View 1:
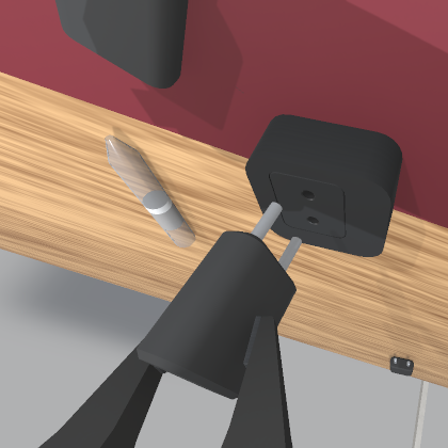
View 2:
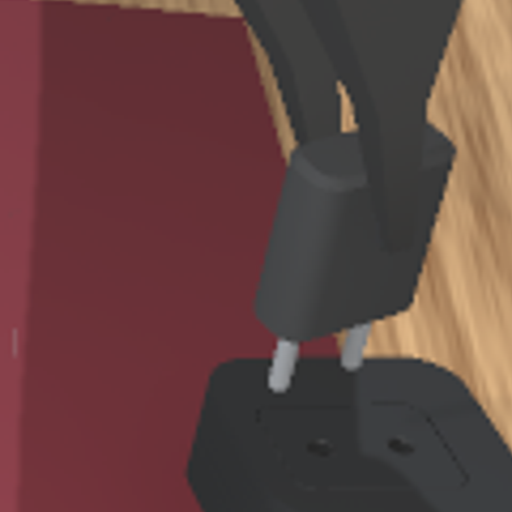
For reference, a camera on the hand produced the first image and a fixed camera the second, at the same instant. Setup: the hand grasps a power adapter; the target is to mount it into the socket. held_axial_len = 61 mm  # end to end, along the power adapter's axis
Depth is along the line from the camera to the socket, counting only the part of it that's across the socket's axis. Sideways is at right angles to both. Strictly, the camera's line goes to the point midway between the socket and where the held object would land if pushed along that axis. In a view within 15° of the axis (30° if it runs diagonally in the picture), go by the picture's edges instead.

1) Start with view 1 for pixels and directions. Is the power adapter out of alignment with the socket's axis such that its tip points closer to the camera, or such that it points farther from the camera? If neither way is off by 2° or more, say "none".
none

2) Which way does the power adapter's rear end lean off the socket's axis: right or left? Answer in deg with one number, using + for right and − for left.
-7

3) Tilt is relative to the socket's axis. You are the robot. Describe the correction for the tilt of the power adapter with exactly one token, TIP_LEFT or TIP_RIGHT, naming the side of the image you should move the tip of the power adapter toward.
TIP_LEFT

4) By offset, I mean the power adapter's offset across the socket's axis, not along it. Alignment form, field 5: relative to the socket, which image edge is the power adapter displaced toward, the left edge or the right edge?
Left edge

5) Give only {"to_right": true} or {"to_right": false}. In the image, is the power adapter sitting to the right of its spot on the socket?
{"to_right": false}

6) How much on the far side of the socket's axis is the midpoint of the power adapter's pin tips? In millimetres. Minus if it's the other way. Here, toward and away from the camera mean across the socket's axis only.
-15

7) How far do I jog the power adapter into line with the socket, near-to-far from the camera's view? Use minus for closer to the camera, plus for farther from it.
+15 mm

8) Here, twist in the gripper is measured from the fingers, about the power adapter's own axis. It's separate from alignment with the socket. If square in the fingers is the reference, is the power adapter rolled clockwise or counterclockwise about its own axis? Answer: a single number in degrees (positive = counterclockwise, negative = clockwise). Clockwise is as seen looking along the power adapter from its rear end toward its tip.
+13

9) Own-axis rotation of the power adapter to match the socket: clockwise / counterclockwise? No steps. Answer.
clockwise

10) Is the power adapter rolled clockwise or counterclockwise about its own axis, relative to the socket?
counterclockwise
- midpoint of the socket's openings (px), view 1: (310, 208)
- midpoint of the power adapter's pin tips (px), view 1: (288, 223)
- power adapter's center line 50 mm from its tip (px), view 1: (212, 345)
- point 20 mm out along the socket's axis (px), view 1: (296, 245)
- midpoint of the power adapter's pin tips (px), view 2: (313, 375)
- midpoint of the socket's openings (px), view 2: (360, 446)
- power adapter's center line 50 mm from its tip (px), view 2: (363, 190)
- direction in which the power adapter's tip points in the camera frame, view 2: [-0.03, 0.73, 0.68]
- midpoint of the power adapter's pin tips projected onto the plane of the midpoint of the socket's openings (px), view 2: (293, 449)
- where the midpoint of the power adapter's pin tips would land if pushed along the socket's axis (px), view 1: (304, 184)

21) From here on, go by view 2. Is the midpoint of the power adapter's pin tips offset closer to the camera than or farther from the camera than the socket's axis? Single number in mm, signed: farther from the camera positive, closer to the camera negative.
-8

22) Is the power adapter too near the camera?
Yes
